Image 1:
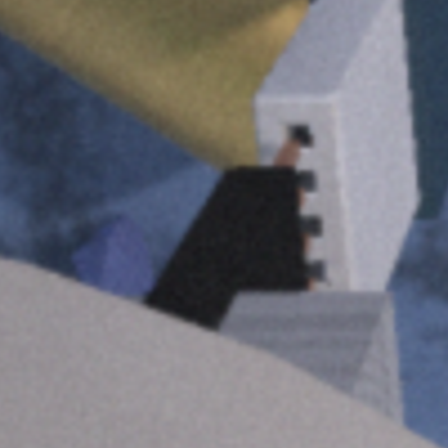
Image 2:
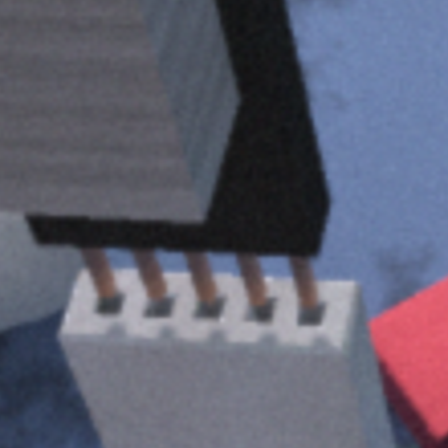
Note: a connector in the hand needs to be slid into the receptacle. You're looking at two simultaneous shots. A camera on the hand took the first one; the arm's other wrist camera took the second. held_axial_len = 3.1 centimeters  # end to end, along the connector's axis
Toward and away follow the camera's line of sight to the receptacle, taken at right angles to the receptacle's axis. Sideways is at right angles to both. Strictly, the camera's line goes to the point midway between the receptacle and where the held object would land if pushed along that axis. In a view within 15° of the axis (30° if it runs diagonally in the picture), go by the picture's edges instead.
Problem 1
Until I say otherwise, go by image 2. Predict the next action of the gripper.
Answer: It's lined up and straight, so push it straight in.
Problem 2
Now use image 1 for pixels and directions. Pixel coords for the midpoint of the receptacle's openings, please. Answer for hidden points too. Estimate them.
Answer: (307, 228)
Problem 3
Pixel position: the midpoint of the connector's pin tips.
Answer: (302, 239)
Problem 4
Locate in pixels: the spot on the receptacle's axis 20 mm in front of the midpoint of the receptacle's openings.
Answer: (235, 375)
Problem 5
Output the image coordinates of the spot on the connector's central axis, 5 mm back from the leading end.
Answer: (286, 272)
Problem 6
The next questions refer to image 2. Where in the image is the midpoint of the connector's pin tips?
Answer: (208, 295)
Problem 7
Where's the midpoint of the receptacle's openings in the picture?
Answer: (210, 307)
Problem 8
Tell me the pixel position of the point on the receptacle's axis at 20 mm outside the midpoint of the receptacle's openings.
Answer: (151, 118)
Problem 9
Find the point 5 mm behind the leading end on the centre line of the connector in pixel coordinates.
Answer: (194, 251)
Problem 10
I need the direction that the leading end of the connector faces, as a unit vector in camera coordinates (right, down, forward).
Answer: [0.04, 0.71, 0.70]
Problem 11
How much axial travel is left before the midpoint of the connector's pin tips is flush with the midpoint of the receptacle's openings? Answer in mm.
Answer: 1 mm
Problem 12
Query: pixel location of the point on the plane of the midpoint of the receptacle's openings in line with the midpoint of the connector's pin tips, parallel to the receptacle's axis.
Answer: (212, 308)
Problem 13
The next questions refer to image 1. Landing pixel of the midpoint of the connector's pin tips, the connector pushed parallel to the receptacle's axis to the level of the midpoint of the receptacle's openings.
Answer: (307, 230)
